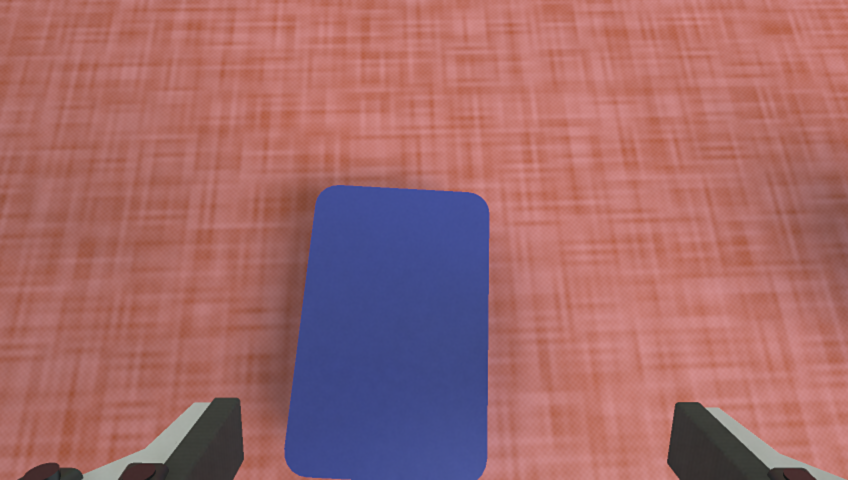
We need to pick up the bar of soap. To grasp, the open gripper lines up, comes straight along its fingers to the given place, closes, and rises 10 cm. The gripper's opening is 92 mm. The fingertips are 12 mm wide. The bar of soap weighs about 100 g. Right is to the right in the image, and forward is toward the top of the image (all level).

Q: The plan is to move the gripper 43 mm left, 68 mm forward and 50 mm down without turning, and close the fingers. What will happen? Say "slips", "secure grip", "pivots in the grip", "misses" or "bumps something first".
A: bumps something first

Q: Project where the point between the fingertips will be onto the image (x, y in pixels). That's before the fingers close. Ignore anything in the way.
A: (321, 216)

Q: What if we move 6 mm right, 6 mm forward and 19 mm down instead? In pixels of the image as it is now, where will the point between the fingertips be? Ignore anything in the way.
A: (474, 400)
